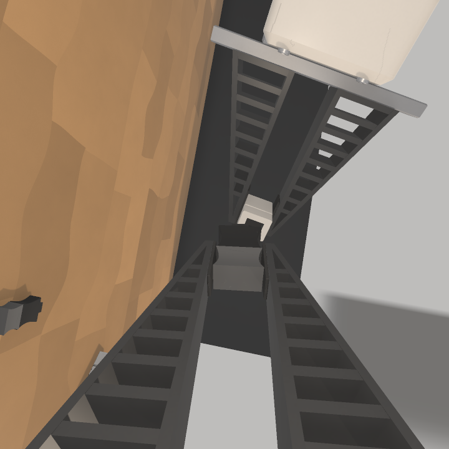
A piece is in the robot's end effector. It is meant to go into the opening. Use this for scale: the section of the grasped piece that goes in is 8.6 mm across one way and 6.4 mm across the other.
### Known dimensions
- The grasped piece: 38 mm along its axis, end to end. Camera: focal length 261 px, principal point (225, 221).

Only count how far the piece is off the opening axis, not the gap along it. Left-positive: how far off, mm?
6.8 mm

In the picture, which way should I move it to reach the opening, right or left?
right

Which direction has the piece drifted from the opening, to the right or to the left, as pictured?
It has drifted to the left.

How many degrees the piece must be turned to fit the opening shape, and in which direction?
17° clockwise

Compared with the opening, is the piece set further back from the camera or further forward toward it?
Further forward

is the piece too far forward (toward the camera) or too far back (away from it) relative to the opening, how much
too far forward, 1.1 mm

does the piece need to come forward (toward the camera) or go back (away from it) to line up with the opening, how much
back, 1.1 mm

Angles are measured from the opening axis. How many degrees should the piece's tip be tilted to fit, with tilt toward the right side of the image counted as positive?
6°

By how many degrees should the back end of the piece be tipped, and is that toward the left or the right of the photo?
6°, toward the left.

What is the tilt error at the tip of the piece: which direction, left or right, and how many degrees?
Left, 6°
